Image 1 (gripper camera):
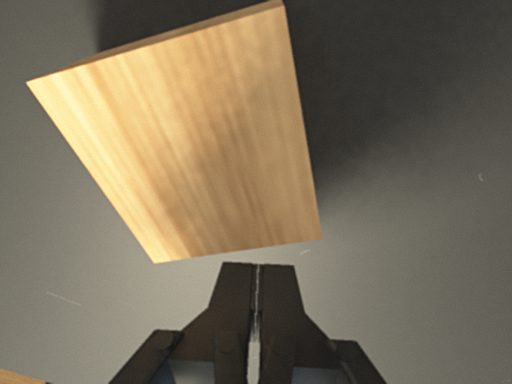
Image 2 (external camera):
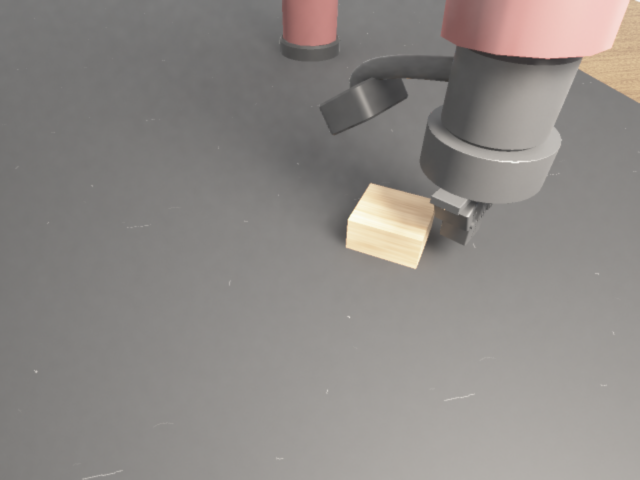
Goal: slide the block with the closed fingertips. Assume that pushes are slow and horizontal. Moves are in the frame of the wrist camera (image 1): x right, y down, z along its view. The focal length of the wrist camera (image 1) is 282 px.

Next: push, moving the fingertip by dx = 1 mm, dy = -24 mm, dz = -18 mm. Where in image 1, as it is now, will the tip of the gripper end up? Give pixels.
[263, 214]

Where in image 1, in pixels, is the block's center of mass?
[209, 146]

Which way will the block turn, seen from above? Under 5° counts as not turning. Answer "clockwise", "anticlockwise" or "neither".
anticlockwise

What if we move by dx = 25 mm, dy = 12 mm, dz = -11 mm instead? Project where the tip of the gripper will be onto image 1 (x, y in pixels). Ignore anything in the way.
[341, 333]

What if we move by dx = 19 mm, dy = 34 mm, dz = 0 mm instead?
[312, 382]

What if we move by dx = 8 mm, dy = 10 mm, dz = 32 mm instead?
[275, 281]

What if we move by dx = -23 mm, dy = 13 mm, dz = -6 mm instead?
[185, 328]

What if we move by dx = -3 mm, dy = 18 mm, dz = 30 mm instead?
[250, 301]

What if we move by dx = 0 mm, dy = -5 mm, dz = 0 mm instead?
[257, 268]
